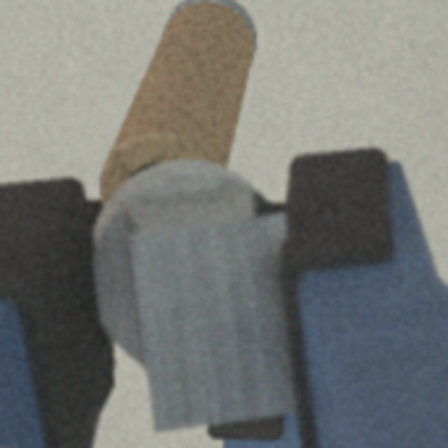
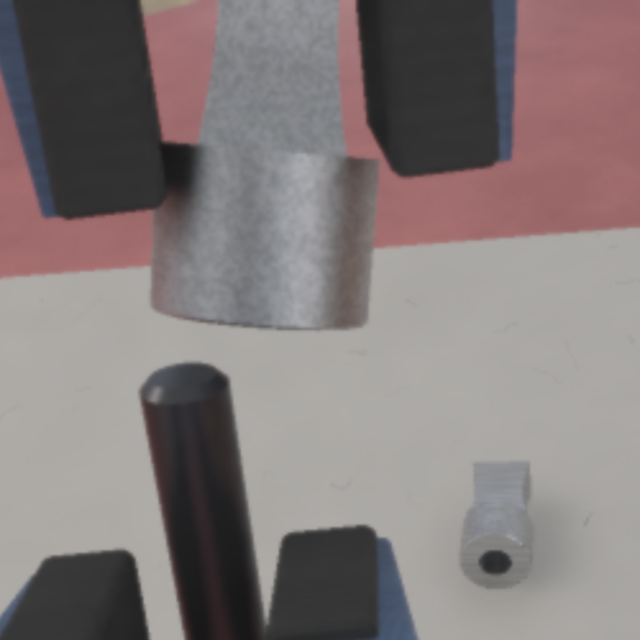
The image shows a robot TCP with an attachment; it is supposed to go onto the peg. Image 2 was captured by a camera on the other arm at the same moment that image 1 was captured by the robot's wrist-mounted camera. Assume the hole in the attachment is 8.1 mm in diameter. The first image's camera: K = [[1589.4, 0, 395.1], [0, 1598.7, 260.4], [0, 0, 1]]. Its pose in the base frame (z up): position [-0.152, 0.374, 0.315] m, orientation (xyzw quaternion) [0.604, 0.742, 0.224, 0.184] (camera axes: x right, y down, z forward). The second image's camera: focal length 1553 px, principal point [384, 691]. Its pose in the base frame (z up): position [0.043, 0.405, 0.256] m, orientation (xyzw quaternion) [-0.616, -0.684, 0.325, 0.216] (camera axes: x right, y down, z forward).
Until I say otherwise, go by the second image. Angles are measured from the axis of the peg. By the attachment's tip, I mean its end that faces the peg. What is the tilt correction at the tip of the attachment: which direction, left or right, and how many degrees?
Right, 11°
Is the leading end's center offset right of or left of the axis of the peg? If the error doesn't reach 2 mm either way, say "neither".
right
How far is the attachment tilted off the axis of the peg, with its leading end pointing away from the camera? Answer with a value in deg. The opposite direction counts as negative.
-12
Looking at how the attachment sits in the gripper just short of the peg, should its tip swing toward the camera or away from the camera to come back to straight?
Its tip should swing 12° away from the camera.
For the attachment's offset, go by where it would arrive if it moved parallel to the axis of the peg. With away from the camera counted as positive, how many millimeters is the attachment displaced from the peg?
4.0 mm
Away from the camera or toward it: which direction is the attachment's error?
Away from the camera.
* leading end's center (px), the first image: [187, 255]
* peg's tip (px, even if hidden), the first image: [125, 291]
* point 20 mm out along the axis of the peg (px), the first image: [94, 385]
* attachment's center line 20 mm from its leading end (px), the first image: [204, 291]
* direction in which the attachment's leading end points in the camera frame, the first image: [-0.19, -0.15, 0.97]
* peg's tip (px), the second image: [182, 375]
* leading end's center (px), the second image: [259, 316]
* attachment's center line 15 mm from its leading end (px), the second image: [269, 124]
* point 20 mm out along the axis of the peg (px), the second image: [140, 121]
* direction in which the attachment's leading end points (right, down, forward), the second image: [-0.08, 0.94, 0.33]
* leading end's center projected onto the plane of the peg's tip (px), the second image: [263, 346]
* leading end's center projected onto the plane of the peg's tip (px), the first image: [190, 244]
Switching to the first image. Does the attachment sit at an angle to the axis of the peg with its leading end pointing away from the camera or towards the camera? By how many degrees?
16° away
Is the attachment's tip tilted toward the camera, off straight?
No.
